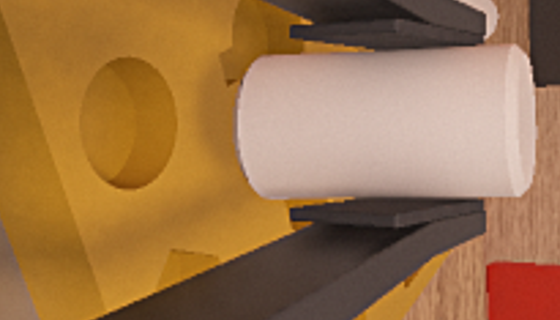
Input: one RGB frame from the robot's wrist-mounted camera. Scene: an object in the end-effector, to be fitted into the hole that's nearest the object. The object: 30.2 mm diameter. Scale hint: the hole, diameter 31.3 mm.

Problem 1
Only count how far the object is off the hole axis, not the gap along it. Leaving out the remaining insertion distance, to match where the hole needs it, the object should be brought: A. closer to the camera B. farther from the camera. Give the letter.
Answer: B
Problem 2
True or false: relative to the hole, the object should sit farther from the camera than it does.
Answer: True
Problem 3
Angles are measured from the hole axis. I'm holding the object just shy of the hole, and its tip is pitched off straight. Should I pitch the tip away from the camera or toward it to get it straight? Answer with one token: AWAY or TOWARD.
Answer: AWAY
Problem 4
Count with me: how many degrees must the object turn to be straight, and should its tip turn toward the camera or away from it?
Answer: 11 degrees, away from the camera.
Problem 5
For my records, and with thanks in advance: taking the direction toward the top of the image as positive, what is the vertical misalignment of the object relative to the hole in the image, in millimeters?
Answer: -1.2 mm
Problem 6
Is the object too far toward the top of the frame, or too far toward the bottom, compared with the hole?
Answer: Too far toward the bottom
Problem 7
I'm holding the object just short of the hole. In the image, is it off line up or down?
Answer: down
